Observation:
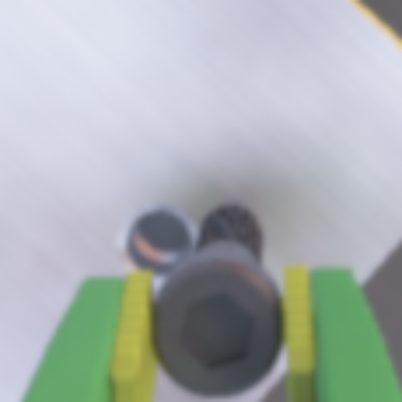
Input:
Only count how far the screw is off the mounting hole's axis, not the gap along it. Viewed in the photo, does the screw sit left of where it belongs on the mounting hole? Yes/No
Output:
No
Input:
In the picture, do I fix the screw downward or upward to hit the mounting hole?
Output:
Fix it downward in the picture.
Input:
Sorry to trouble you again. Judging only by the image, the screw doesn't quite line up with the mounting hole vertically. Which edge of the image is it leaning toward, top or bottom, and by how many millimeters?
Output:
Top, 1.3 mm
